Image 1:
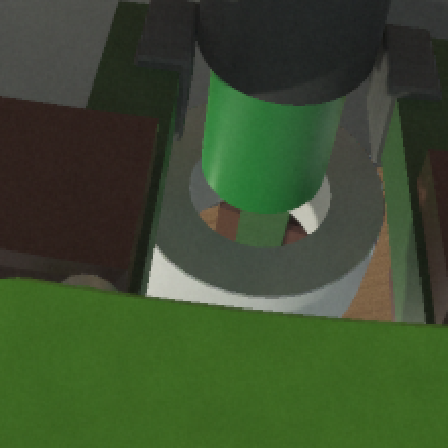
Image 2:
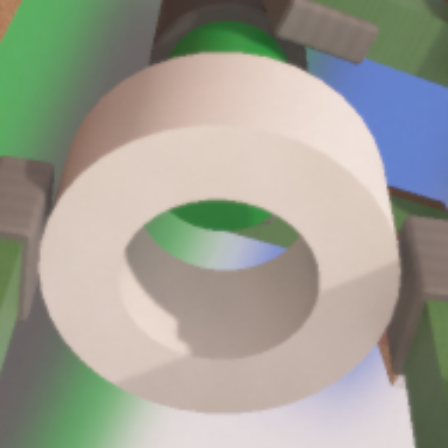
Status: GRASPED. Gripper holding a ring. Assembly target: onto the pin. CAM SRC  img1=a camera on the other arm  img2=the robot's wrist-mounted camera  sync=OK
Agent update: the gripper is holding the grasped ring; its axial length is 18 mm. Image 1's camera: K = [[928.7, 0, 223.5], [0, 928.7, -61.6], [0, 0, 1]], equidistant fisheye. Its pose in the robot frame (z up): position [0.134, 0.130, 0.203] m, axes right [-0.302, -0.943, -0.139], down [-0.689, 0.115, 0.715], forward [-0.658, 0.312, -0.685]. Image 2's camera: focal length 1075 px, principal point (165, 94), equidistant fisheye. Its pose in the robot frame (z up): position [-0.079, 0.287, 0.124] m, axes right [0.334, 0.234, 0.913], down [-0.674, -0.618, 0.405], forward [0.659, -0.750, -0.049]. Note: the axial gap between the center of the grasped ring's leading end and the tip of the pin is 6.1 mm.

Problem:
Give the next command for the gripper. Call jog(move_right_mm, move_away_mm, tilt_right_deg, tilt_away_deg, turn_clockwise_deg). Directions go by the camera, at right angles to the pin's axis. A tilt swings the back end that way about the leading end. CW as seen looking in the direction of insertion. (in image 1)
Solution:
jog(-0.4, 0.5, 0, 0, 0)
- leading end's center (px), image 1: (260, 188)
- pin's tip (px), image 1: (263, 163)
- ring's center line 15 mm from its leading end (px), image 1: (250, 238)
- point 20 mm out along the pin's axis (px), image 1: (249, 233)
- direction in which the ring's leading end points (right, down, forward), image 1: [0.09, -0.79, -0.61]
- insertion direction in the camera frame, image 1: [0.09, -0.79, -0.61]
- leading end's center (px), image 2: (223, 197)
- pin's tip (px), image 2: (222, 170)
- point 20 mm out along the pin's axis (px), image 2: (217, 257)
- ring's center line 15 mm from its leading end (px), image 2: (219, 266)
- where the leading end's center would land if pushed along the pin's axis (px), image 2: (225, 173)
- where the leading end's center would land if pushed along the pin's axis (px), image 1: (265, 165)
